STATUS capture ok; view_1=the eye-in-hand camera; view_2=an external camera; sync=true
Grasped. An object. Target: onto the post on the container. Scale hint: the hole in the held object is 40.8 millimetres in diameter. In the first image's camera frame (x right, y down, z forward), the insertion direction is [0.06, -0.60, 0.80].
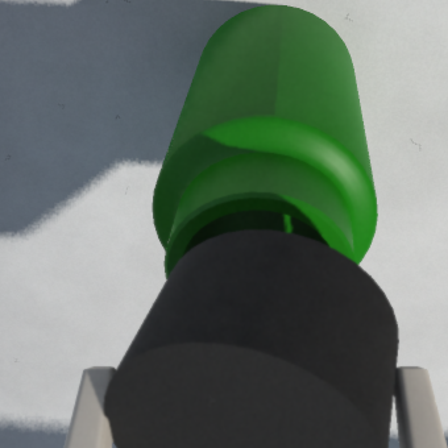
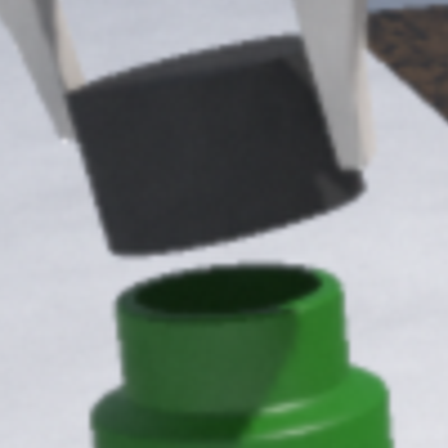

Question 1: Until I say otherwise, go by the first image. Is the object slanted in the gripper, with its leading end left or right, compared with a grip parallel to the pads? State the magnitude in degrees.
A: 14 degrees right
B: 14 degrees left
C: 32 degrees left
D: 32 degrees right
A

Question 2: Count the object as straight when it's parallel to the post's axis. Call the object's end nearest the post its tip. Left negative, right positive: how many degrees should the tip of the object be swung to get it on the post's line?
-11°

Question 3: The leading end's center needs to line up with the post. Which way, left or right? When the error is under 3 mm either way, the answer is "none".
left

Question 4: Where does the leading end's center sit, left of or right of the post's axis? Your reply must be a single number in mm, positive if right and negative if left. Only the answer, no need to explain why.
4

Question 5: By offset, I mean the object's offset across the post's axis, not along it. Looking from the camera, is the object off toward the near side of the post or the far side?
Far side

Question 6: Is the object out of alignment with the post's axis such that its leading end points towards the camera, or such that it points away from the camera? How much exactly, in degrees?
towards, 1 degree
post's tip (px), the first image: (259, 276)
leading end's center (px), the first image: (277, 327)
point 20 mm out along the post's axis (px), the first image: (253, 347)
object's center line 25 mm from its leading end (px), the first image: (242, 435)
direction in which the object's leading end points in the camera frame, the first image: [0.24, -0.58, 0.77]
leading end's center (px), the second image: (238, 220)
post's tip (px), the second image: (228, 289)
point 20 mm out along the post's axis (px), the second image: (217, 178)
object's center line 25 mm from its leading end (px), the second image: (199, 79)
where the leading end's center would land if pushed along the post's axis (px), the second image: (246, 293)
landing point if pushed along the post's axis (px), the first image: (279, 282)

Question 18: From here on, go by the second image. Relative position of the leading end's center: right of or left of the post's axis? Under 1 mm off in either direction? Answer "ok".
right
